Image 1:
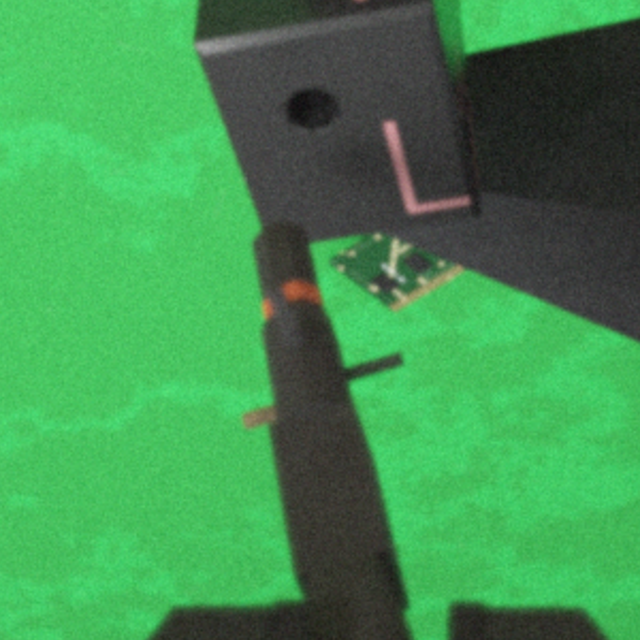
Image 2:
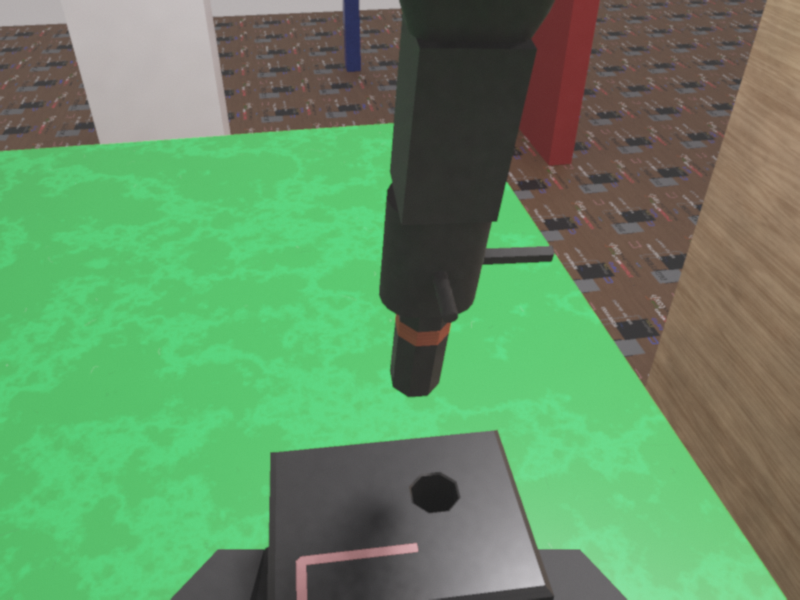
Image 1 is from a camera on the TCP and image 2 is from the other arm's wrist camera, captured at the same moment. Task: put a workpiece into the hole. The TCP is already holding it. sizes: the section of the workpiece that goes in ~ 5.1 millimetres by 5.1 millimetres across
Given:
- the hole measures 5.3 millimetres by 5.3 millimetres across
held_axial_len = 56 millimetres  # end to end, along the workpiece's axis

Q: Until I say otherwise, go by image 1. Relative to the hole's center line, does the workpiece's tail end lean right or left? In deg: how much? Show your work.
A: Tip at (280, 241)
30 mm back along its center line: (333, 495)
If it were straight, that would be at (269, 521)
The difference has a component of 63.4 px right
At about 12.99 px/mm, that's 63.4 / 12.99 = 4.9 mm
Its tail end leans asin(4.9 / 30) = 9° that way, so its tip points left
Final answer: Right, 9°
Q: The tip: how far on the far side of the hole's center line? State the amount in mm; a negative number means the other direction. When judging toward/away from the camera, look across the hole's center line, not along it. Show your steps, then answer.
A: Image 1: tip at (280, 241), hole at (313, 111)
Image 2: tip at (414, 378), hole at (434, 492)
Let g be the gap along the axis, d the offset away from image 1's camera, and s the offset to the right in image 1
s ≈ -2.7 mm
In image 1 it looks 12.1 mm out along the axis: 0.66 g + 0.75 d + 0.01 s = 12.1
In image 2 it looks -2.9 mm across the axis (right is positive): -1.0 d - 0.04 s = -2.9
Solving: g = 15.0 mm, d = 3.0 mm
Final answer: 3.0
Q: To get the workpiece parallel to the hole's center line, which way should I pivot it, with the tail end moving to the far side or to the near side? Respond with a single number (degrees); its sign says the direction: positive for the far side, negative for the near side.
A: 5
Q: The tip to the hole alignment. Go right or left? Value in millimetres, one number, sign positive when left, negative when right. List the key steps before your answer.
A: Tip at (280, 241), hole at (313, 111)
Gap along the axis ≈ 15.1 mm
Pushed straight in, it lands at (284, 132)
Its miss has a component of 27.6 px left
Scale that way ≈ 10.07 px/mm
Offset = 27.6 / 10.07 = 2.7 mm
Final answer: -2.7
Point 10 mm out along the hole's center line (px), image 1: (311, 181)
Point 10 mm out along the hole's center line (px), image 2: (437, 432)
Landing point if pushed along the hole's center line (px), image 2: (411, 471)
